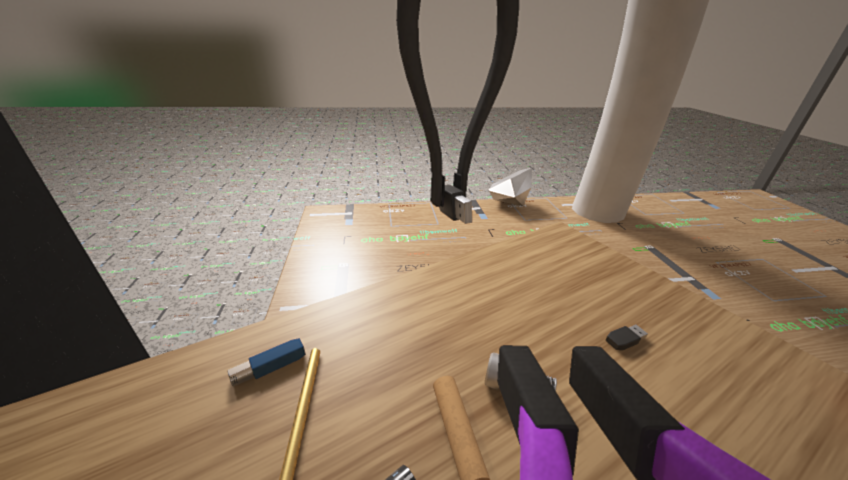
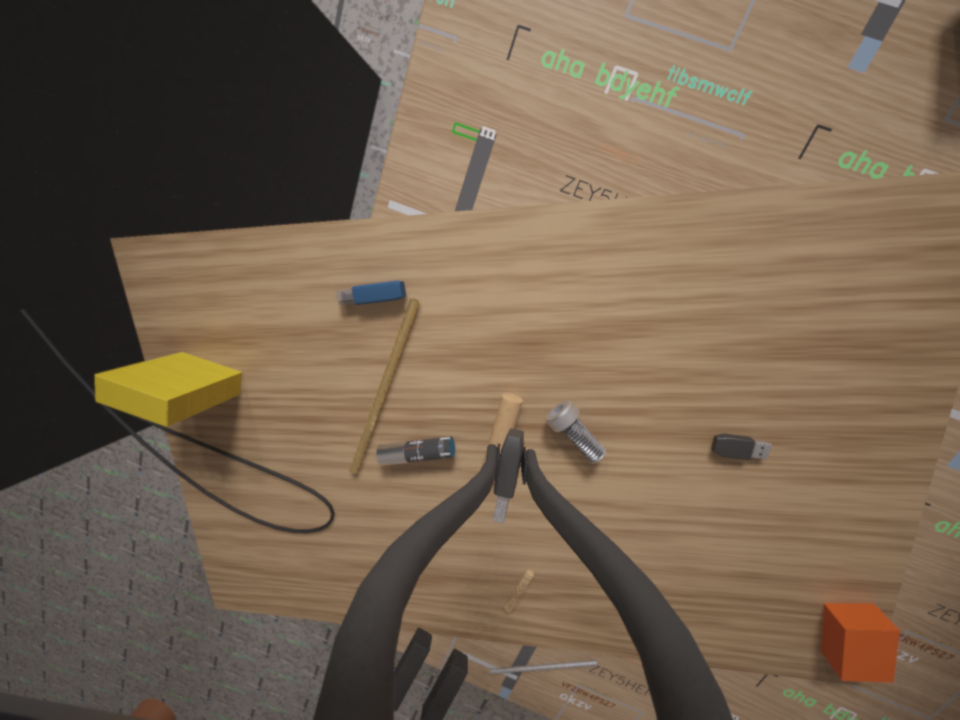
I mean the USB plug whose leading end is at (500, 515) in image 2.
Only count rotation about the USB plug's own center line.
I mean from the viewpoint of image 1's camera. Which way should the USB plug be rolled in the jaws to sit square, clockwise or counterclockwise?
Clockwise
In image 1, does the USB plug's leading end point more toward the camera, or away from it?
Toward
